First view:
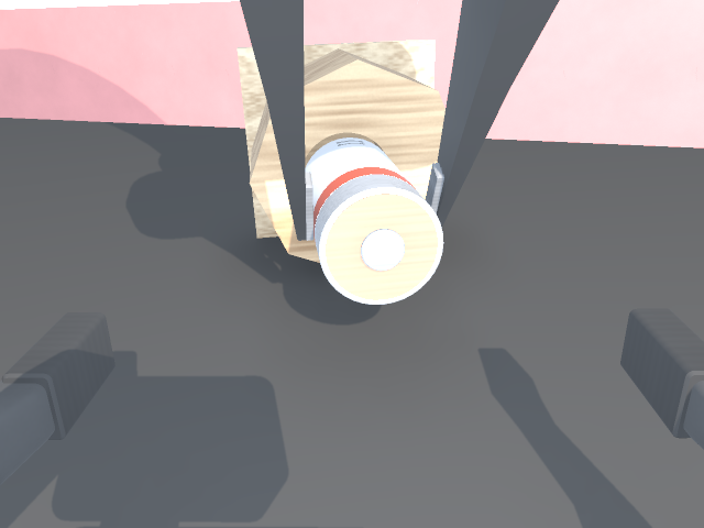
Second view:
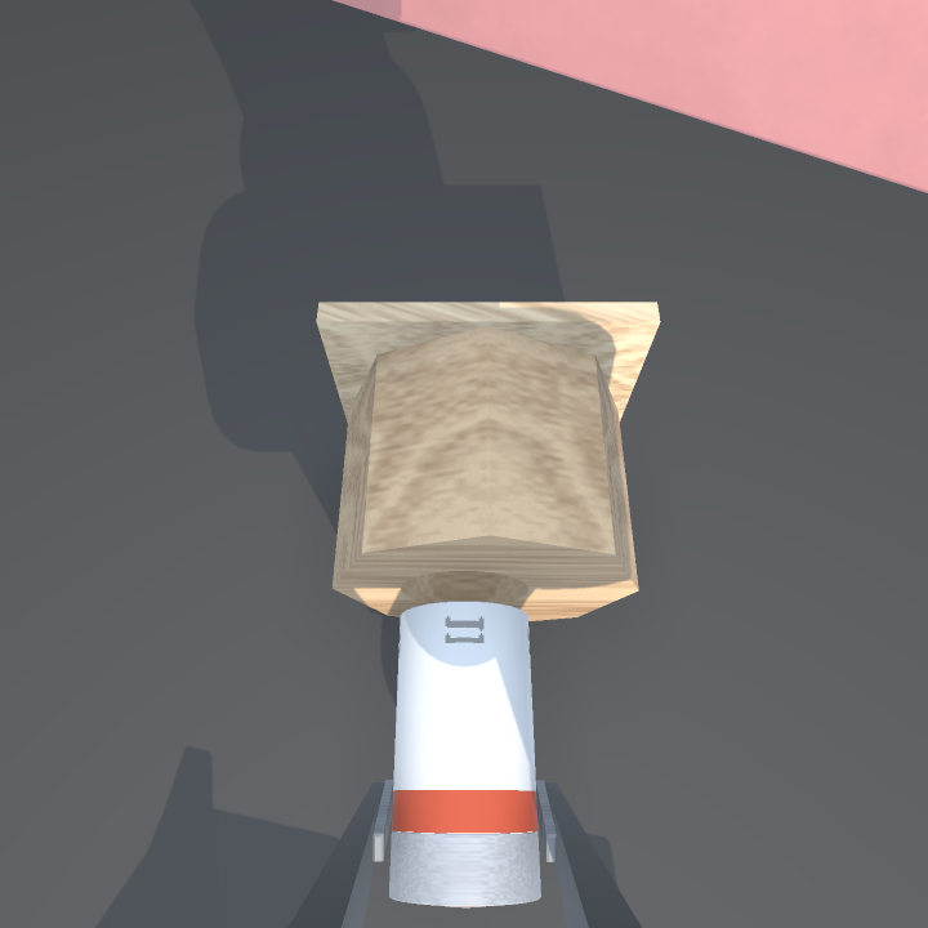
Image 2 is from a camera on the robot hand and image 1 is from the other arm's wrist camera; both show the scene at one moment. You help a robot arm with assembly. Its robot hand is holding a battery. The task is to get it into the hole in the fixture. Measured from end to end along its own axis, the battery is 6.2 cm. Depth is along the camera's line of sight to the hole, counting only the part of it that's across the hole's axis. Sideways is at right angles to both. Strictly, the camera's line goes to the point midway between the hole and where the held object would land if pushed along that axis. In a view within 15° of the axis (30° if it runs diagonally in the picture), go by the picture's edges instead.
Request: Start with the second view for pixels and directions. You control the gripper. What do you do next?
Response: It's lined up and straight, so guide it straight in.
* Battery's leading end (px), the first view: (348, 184)
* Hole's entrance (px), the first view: (346, 178)
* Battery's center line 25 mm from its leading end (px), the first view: (360, 206)
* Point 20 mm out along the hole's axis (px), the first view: (354, 194)
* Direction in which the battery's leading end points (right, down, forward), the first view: [-0.15, -0.40, 0.90]
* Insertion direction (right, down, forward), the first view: [-0.15, -0.40, 0.91]
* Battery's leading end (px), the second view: (464, 617)
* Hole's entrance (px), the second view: (464, 590)
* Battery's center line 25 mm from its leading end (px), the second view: (464, 720)
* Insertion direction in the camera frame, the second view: [0.01, -0.89, 0.45]
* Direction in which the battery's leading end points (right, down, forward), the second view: [0.00, -0.89, 0.45]
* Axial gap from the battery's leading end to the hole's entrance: 7 mm
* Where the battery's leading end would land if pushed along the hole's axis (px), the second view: (464, 590)
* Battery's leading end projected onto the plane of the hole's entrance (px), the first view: (346, 178)
